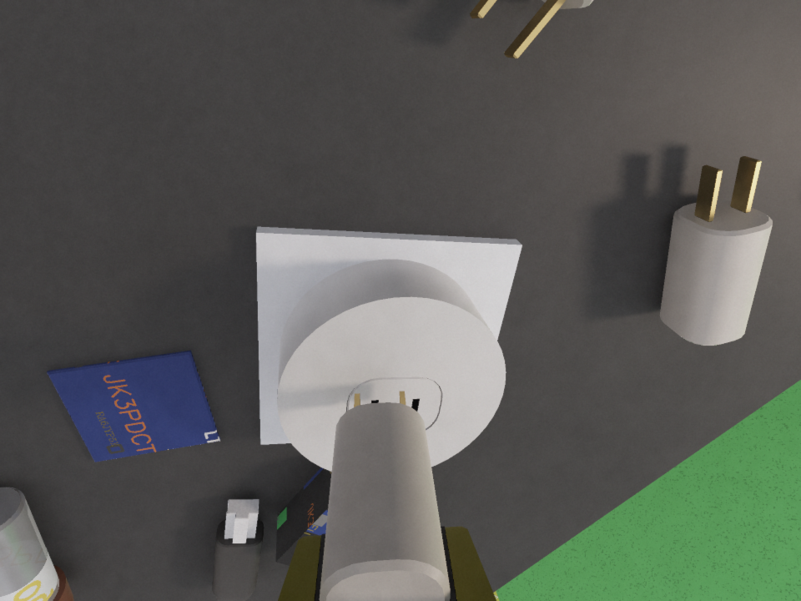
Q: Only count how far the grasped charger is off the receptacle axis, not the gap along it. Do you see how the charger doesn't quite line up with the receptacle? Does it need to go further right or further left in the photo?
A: It needs to go further right.

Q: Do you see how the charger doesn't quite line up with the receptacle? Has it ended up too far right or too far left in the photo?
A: It's ended up too far left.

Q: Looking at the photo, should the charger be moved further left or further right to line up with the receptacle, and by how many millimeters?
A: Further right, 3.6 mm

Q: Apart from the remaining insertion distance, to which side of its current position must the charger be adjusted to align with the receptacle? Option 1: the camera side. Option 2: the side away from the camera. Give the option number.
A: 2

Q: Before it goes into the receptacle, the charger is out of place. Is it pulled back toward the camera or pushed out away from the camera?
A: Pulled back

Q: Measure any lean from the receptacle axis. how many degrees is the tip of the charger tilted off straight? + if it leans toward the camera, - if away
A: -5.2°

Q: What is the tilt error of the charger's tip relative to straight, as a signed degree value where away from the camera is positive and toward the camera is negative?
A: +5.2°

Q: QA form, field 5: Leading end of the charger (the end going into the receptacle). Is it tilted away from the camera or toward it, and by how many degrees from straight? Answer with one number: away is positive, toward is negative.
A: 5.2°

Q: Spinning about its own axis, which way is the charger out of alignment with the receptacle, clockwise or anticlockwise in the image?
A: It's out anticlockwise.

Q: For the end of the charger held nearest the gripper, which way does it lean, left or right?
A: left

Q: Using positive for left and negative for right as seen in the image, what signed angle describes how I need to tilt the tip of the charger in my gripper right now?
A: 6.8°
